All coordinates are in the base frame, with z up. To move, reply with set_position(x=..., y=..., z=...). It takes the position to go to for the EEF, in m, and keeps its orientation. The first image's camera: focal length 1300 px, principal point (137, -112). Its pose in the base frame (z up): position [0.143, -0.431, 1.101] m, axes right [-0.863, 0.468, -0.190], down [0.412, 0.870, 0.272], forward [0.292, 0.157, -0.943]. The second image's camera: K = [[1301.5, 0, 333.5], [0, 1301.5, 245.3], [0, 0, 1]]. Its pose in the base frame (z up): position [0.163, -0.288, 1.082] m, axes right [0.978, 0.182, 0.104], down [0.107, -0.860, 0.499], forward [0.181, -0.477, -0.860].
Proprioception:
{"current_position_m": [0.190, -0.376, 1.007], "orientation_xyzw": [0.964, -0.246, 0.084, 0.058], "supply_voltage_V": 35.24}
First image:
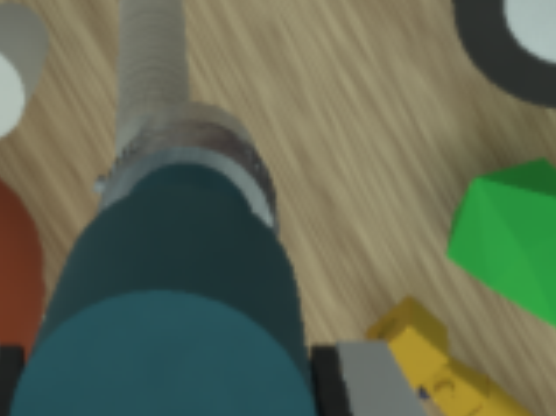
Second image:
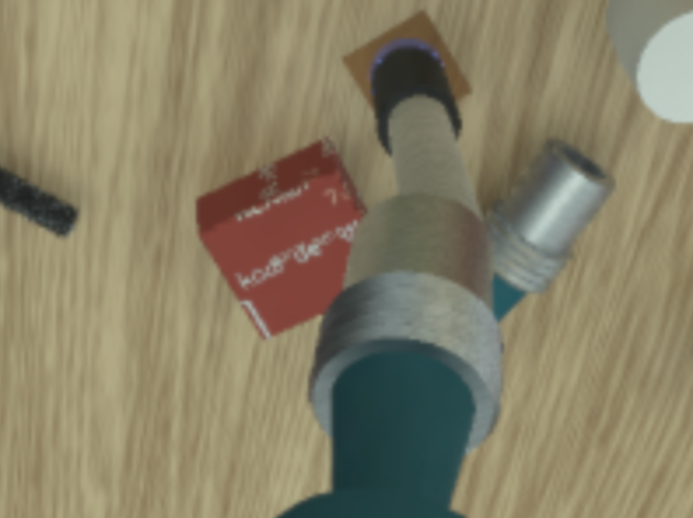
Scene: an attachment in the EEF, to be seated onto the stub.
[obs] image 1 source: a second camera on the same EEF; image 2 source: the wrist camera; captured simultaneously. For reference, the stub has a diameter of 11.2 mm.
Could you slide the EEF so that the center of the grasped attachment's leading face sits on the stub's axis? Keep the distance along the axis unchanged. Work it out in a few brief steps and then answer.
Now at [0.190, -0.376, 1.007]
Move by [0.005, -0.003, 0.001]
x: 0.190 + 0.005 = 0.195
y: -0.376 - 0.003 = -0.379
z: 1.007 + 0.001 = 1.008
Answer: set_position(x=0.195, y=-0.379, z=1.008)
